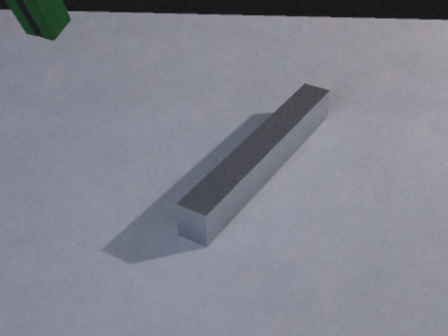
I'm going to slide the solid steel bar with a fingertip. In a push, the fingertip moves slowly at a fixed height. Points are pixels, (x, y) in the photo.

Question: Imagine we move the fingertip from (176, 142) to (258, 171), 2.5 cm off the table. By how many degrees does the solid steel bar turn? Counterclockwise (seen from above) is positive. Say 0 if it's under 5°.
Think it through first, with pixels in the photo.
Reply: In the photo, it goes mostly right.
The center of mass is at (262, 154). Projected to the push's height, it's at (262, 144).
The push's line passes below the center of mass.
Pushing right, below the center of mass, turns it counterclockwise.
Answer: 20
